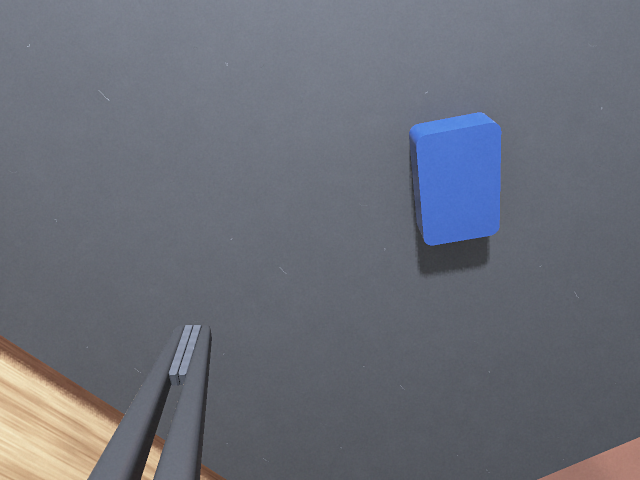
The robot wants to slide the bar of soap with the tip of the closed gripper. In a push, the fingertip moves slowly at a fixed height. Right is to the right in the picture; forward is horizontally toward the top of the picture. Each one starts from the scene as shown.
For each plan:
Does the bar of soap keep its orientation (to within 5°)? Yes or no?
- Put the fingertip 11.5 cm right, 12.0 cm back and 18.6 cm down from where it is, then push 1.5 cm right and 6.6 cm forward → Yes
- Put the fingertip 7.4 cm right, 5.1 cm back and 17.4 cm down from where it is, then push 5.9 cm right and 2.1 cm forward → Yes
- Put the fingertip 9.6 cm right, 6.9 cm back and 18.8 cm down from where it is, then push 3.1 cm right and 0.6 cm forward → No
